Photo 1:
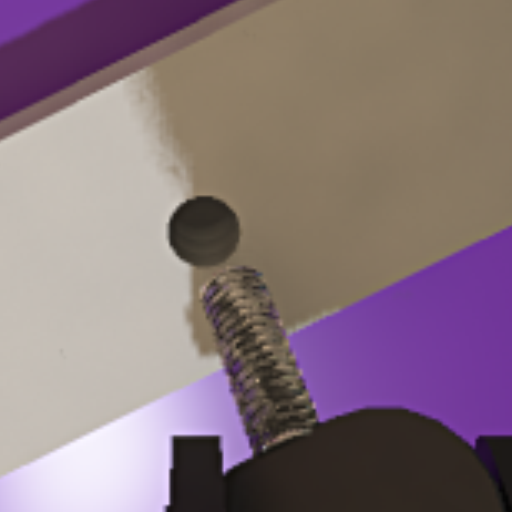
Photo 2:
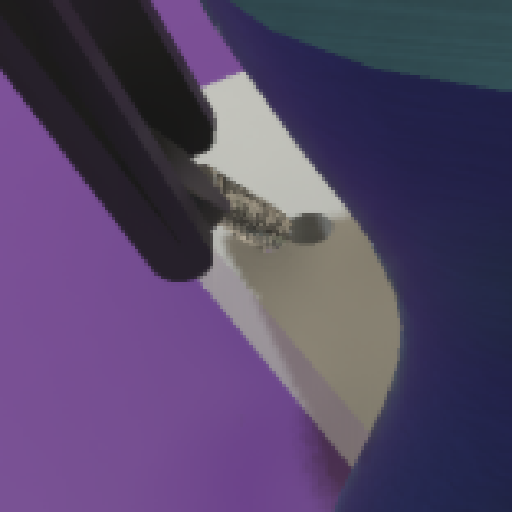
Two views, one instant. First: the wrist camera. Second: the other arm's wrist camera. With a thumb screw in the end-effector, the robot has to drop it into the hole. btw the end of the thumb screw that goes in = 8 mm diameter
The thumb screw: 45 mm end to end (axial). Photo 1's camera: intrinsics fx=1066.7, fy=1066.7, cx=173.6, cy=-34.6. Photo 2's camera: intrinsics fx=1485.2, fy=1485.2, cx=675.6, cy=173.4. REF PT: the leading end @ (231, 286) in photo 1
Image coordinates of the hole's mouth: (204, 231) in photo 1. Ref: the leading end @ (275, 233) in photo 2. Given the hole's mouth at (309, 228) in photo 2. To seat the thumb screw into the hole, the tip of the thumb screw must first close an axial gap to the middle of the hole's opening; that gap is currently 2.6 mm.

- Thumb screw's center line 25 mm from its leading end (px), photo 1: (304, 486)
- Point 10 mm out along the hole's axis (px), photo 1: (206, 260)
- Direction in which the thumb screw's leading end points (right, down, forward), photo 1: [-0.25, -0.56, 0.79]
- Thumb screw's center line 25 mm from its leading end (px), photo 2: (182, 176)
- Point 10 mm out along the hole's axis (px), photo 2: (302, 187)
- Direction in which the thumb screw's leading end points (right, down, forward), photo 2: [0.40, 0.41, 0.82]
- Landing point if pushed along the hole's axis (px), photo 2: (277, 243)
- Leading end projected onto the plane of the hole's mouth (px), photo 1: (229, 278)
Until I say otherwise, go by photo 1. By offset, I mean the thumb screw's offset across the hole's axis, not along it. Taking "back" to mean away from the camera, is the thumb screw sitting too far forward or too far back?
too far back
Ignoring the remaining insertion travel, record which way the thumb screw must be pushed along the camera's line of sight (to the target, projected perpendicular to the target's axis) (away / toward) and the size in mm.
Toward, 6.0 mm
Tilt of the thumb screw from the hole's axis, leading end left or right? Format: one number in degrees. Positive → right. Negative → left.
-11
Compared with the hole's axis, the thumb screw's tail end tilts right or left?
Right
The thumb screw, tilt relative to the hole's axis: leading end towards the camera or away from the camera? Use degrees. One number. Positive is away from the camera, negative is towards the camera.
-33
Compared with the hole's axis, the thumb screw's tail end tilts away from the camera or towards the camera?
Away
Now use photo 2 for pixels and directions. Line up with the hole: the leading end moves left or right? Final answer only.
Right
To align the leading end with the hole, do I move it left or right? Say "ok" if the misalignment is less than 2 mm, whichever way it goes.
Right
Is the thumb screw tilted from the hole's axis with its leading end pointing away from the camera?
Yes
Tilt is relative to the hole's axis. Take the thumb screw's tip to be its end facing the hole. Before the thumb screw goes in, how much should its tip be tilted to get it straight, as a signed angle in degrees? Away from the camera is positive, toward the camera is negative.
-14°
